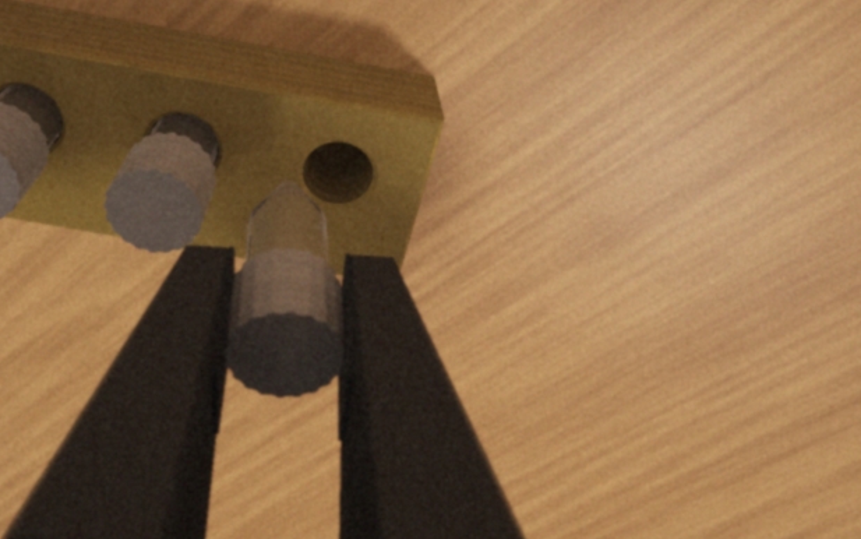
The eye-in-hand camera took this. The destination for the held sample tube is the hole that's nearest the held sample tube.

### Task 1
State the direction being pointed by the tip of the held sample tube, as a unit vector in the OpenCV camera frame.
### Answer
[-0.01, -0.56, 0.83]

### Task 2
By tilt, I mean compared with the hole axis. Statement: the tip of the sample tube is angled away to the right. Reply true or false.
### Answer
false

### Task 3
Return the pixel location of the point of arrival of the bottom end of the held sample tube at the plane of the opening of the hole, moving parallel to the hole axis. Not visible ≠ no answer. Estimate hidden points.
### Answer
x=292, y=163

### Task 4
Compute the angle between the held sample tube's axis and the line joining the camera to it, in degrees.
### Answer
33

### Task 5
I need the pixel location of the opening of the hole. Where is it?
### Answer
x=337, y=175

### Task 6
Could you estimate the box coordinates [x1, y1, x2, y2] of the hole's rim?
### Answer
[302, 143, 373, 206]

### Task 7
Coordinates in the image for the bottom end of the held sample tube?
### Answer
x=288, y=187

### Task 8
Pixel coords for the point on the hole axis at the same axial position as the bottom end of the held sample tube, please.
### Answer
x=336, y=200

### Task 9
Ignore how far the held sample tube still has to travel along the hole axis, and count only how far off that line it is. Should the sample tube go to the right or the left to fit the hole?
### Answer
It should go to the right.

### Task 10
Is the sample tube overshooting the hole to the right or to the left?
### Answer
left

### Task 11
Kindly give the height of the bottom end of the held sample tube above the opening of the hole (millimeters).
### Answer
8.7

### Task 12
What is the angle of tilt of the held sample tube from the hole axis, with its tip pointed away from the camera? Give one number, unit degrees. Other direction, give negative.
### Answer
-3

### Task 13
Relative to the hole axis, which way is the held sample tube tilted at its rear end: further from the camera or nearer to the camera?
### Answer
Further

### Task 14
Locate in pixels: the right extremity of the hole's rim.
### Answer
x=373, y=179

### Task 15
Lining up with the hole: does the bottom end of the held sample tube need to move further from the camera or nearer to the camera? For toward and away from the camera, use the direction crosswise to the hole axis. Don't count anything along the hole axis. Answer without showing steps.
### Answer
Further
